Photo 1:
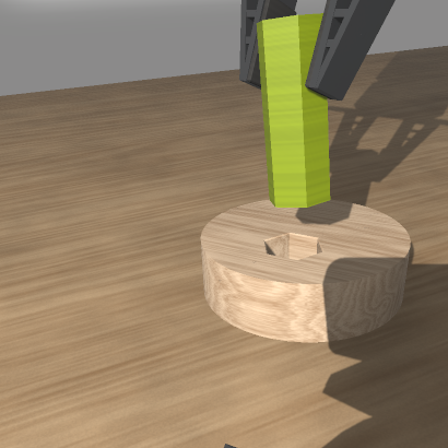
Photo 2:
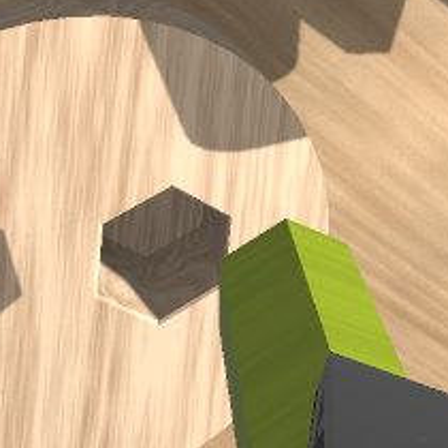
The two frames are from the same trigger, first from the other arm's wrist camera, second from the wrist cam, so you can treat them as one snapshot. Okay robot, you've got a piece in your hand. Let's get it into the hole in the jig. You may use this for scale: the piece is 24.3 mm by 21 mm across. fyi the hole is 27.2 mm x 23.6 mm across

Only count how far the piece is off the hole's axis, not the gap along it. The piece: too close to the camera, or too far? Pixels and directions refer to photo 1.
Too close
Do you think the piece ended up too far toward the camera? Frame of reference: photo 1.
Yes
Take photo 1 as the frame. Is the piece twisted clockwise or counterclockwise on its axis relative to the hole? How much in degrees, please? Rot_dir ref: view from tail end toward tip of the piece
6° counterclockwise
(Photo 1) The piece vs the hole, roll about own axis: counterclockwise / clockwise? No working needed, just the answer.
Counterclockwise
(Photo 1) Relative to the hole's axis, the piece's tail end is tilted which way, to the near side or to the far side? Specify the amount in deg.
6° to the far side
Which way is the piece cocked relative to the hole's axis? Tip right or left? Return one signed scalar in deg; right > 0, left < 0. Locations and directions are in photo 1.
5
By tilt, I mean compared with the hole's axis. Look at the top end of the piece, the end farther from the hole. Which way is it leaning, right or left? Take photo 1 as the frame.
Left
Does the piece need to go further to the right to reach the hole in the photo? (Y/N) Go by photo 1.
N
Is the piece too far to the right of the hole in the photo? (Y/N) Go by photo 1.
Y
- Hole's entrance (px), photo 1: (293, 245)
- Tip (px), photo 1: (299, 199)
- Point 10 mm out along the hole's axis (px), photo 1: (293, 224)
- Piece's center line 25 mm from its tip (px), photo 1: (295, 133)
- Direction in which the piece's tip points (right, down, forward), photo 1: [0.11, 0.92, 0.37]
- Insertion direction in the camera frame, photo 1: [0.04, 0.88, 0.48]
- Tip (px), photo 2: (283, 284)
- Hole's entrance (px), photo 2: (164, 255)
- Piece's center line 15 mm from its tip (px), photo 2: (302, 349)
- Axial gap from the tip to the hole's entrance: 27.8 mm
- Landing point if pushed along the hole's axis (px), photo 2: (247, 210)
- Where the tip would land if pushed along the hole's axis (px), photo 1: (297, 263)
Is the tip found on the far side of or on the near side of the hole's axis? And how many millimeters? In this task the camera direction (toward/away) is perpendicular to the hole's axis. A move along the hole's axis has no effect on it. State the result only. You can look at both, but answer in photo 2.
1.5 mm to the near side
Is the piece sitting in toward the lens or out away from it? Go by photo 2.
in
